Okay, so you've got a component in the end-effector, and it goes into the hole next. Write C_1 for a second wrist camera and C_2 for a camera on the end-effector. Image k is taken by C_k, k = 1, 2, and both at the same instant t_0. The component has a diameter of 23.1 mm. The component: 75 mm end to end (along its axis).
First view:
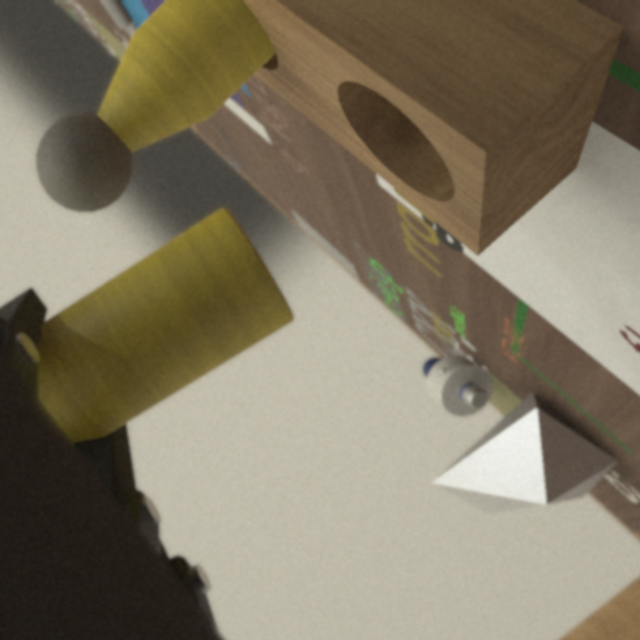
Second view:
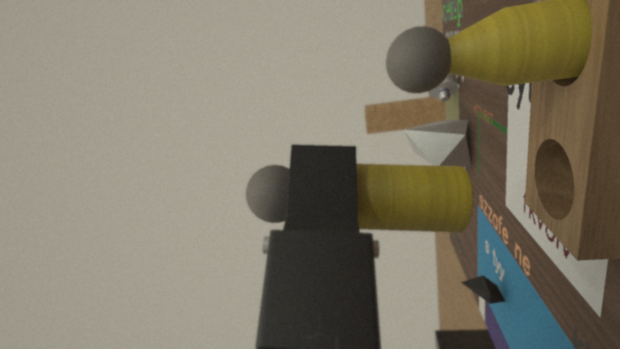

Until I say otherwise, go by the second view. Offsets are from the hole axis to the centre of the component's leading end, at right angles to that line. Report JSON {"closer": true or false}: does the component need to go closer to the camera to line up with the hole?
{"closer": false}
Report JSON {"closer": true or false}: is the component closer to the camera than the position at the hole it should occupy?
{"closer": true}
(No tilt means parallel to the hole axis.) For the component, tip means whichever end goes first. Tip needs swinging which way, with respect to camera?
Toward the camera.
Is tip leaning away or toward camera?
away
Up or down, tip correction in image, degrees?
Up 6.4°
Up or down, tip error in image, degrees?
Down 6.4°
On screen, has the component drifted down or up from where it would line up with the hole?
Down
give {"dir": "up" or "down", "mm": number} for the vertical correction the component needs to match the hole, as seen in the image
{"dir": "up", "mm": 4.3}
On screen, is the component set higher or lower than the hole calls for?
lower
